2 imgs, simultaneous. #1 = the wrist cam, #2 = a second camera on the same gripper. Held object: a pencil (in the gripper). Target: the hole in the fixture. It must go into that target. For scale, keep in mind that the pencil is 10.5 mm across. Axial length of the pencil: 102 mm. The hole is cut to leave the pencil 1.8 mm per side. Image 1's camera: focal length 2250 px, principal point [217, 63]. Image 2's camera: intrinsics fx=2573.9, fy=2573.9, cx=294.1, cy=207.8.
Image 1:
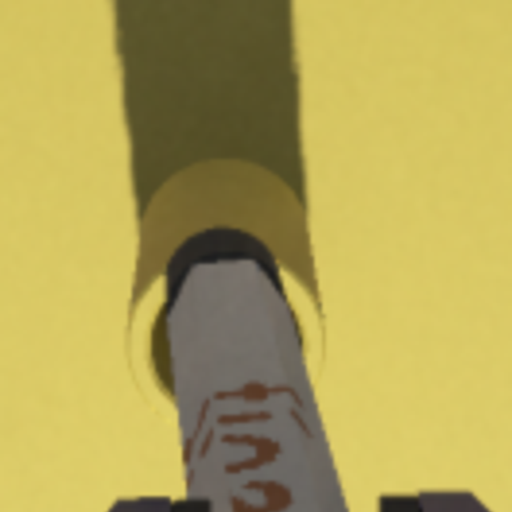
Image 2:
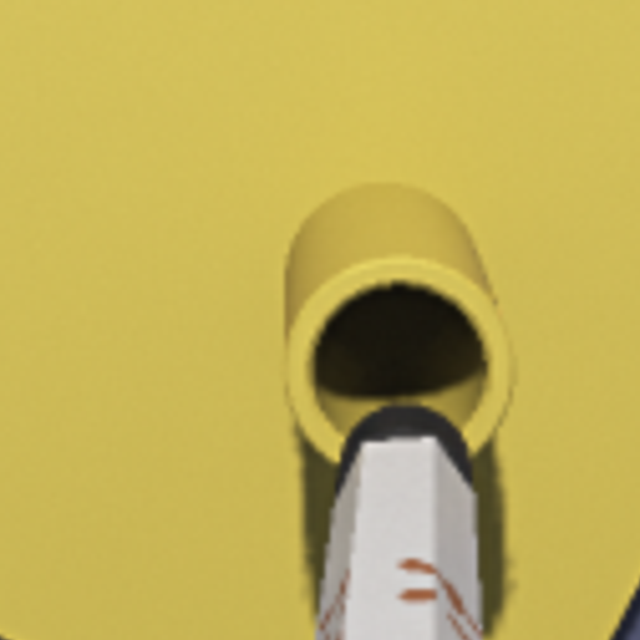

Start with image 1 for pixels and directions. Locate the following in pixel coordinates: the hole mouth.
[226, 345]
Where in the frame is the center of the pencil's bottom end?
[221, 280]
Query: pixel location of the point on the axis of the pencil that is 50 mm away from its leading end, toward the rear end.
[261, 480]
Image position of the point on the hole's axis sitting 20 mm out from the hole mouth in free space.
[227, 415]
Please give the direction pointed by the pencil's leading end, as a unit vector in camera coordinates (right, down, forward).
[-0.05, -0.18, 0.98]
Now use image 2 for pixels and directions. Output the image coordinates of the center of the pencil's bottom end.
[405, 464]
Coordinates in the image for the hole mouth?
[399, 372]
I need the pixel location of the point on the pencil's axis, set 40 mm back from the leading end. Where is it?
[398, 619]
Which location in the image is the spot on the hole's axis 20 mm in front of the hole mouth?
[410, 435]
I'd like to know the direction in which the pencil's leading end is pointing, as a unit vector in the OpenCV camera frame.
[0.05, -0.15, 0.99]
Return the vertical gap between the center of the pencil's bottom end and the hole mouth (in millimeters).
2.5 mm
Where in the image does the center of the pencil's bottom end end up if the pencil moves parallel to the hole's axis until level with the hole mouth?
[404, 456]
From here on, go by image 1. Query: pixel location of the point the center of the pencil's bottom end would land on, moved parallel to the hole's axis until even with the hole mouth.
[221, 273]
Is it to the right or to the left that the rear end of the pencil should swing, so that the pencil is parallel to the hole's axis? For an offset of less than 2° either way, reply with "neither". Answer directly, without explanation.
Left
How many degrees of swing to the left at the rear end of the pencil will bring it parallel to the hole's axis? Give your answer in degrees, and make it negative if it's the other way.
3.1
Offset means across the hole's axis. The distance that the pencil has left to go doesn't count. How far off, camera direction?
6.9 mm too close to the camera.
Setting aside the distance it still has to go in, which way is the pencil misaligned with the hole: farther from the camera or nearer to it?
Nearer
